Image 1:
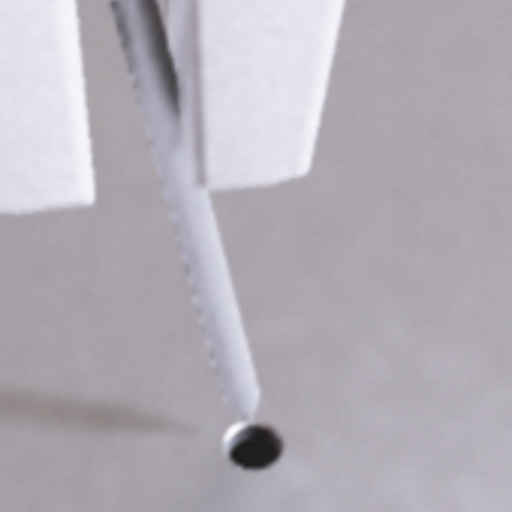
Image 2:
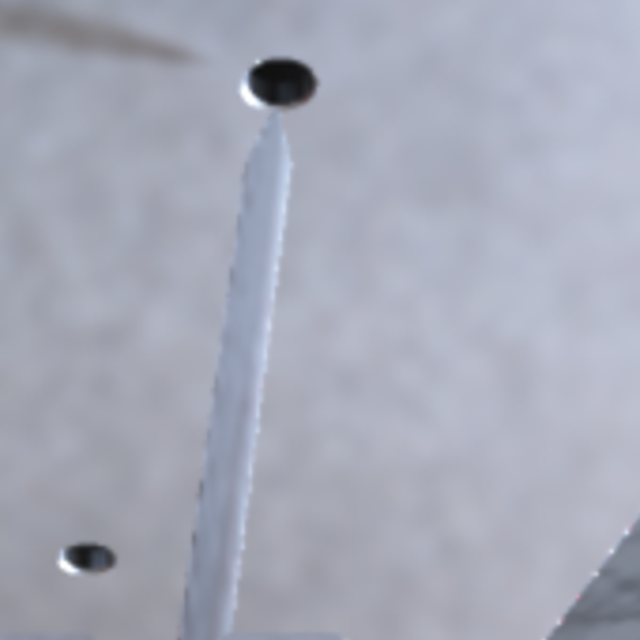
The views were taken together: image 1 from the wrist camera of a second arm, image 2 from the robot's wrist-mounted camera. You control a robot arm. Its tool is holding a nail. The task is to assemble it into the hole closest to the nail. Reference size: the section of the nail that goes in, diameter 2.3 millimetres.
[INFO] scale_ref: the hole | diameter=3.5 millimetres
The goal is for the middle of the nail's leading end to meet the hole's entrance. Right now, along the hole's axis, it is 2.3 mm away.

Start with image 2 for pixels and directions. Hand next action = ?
Tilt the nail's back end 8° right, pivoting on its tip. Move the nail 0.5 mm away from the camera. Then push it straight in.
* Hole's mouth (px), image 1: [253, 446]
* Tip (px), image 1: [248, 421]
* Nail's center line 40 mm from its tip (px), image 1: [144, 42]
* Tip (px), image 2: [275, 110]
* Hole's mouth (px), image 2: [279, 84]
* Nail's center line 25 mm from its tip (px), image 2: [218, 529]
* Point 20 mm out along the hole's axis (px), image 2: [293, 397]
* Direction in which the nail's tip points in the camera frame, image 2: [0.12, -0.84, 0.53]
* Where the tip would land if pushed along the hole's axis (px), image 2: [274, 77]
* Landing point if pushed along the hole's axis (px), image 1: [248, 439]
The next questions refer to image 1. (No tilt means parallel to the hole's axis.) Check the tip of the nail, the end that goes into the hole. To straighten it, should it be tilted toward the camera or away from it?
Toward the camera
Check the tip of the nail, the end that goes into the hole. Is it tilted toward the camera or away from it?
Away from it
